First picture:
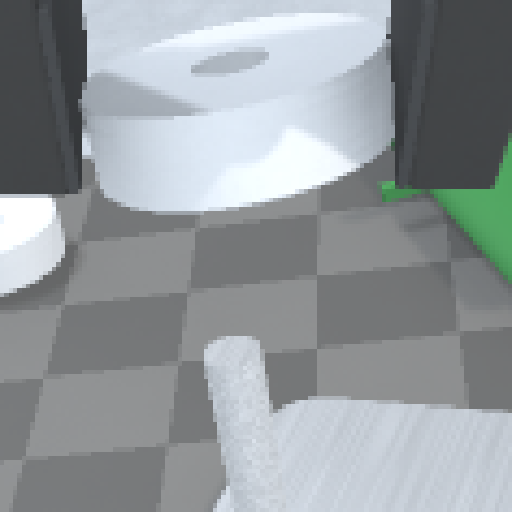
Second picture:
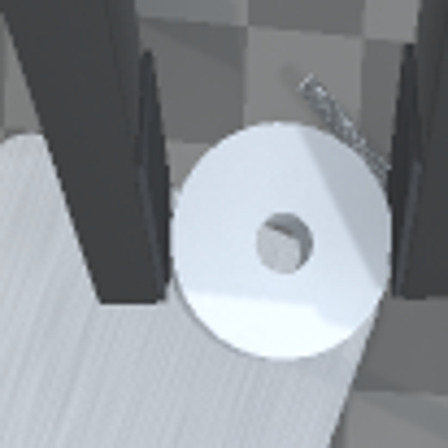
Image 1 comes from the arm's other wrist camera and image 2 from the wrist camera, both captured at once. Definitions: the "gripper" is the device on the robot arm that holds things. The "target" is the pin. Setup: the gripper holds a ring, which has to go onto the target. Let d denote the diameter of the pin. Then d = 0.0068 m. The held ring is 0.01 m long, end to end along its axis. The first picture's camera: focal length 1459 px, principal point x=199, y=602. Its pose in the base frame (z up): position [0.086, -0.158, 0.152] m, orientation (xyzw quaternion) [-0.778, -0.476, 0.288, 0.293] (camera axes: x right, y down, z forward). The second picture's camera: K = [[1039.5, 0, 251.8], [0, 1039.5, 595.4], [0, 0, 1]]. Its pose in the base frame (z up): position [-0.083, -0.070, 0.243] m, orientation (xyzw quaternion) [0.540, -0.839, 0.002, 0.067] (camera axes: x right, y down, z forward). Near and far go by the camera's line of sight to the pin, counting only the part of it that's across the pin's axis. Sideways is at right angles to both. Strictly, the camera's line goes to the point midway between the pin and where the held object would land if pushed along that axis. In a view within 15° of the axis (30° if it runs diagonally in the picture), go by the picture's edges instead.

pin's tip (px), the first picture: x=231, y=351
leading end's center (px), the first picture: x=246, y=153
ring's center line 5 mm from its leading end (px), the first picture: x=238, y=107
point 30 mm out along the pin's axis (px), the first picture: x=186, y=106
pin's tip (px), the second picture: x=284, y=267
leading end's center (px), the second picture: x=272, y=252
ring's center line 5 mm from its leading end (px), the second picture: x=278, y=247
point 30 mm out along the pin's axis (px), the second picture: x=314, y=216
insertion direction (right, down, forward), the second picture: [-0.12, -0.07, 0.99]
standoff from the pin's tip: 22.4 mm
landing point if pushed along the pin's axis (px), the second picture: x=255, y=285
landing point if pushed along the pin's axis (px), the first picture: x=274, y=330

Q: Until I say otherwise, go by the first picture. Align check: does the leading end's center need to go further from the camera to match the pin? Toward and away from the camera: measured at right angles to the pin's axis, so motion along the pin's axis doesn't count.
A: no

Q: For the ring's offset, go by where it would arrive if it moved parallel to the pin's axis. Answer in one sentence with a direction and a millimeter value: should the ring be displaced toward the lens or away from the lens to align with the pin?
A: It should be displaced 2.8 mm toward the lens.

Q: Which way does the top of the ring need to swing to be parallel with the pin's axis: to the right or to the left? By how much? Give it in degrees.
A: 1° right

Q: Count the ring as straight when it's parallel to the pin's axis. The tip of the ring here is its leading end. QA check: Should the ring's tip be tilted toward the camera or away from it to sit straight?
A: The tip should be tilted 7° away from the camera.

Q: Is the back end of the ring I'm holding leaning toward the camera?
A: No.

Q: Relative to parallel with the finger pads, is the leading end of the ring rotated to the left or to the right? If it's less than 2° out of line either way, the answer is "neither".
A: right
